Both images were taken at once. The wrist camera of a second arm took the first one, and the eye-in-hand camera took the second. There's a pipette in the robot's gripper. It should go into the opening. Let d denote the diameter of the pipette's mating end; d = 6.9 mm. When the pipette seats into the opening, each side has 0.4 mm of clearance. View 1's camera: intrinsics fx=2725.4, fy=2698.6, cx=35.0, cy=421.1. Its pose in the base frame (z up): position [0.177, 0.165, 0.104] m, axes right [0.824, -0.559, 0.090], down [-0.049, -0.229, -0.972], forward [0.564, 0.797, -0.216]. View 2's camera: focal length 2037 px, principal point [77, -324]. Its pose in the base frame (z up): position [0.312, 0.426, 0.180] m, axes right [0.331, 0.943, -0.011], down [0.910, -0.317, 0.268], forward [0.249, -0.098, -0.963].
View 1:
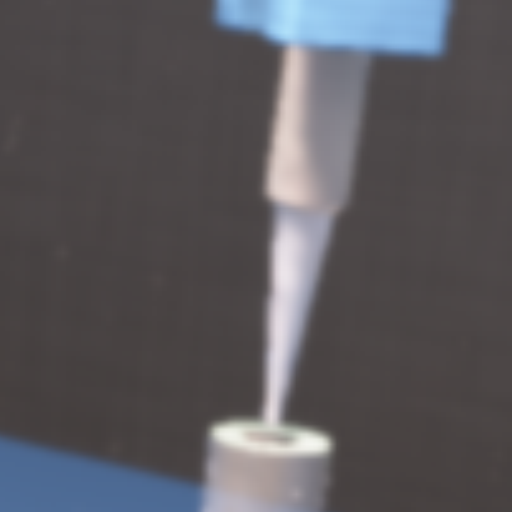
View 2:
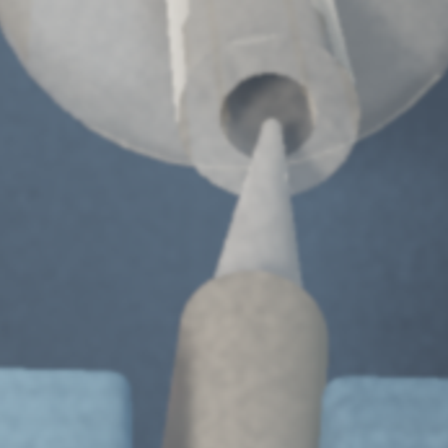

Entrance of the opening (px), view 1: [271, 438]
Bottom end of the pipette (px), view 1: [272, 423]
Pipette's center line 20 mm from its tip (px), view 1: [295, 268]
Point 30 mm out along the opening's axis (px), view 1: [298, 197]
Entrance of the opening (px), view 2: [268, 116]
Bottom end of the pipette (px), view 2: [271, 127]
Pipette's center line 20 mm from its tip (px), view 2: [260, 262]
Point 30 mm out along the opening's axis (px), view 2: [304, 334]
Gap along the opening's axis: 1.8 mm
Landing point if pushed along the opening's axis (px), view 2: [269, 116]
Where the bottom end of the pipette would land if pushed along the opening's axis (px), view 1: [270, 437]
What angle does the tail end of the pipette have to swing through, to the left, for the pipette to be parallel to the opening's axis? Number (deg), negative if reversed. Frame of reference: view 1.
2
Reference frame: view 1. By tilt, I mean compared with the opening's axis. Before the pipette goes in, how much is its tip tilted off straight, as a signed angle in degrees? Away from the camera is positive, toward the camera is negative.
+7°
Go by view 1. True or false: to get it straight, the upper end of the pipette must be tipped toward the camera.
False
